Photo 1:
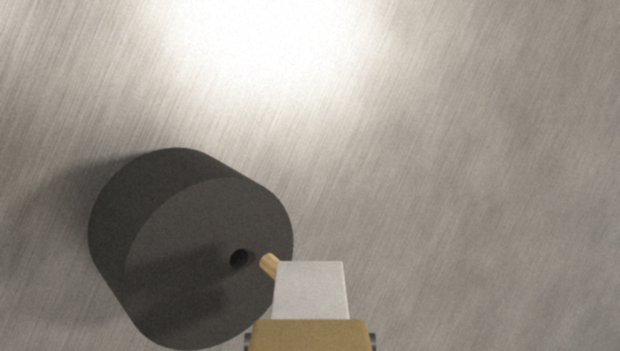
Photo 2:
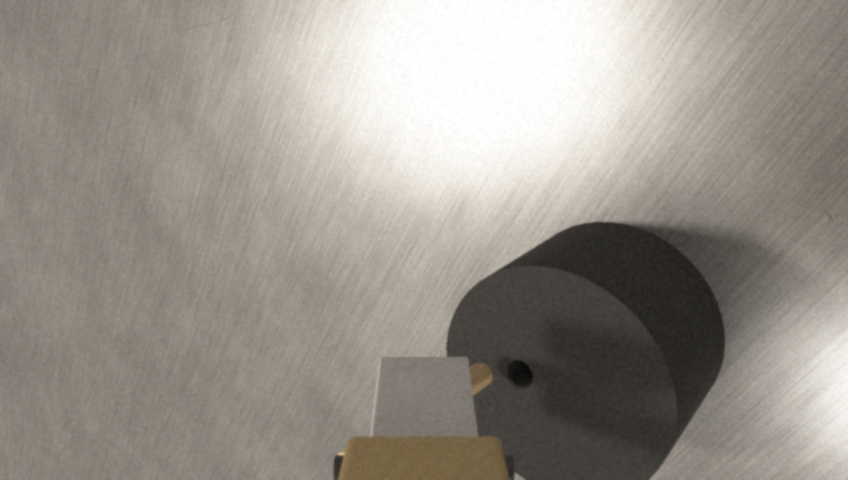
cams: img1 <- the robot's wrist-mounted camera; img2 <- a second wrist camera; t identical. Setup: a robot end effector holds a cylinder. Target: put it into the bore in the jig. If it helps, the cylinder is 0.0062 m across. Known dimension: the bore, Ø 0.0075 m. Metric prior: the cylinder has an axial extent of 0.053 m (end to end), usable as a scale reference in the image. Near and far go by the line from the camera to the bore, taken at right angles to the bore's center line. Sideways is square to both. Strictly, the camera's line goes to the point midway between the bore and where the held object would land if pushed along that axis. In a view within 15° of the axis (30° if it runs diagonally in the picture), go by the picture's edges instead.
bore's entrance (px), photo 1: (239, 259)
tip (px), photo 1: (267, 261)
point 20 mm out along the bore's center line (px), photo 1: (269, 284)
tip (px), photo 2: (482, 374)
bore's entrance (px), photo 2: (519, 374)
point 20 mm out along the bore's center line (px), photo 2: (478, 409)
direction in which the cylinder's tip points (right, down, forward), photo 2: [0.58, -0.21, 0.79]
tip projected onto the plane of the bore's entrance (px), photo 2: (494, 364)
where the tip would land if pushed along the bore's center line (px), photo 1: (258, 254)
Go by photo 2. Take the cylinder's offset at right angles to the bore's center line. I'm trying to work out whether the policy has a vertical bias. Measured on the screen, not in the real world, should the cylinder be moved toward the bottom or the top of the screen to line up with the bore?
Bottom
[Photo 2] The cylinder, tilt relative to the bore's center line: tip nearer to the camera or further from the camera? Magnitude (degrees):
further, 3°
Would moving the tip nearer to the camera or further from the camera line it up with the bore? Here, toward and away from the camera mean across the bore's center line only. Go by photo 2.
nearer
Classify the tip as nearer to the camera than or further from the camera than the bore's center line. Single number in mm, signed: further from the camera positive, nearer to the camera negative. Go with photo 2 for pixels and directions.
4.5
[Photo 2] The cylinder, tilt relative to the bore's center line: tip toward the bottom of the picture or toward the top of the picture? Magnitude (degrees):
down, 3°
